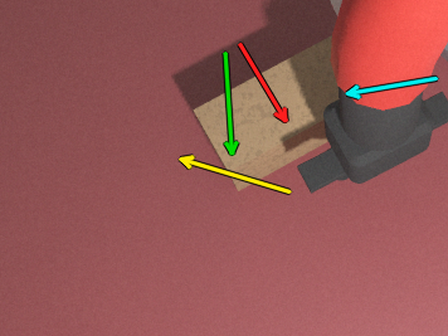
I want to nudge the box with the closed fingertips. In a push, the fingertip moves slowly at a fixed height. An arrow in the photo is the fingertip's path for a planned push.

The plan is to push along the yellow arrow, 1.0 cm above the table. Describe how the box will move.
It slides, and turns clockwise by about 30° (seen from above).
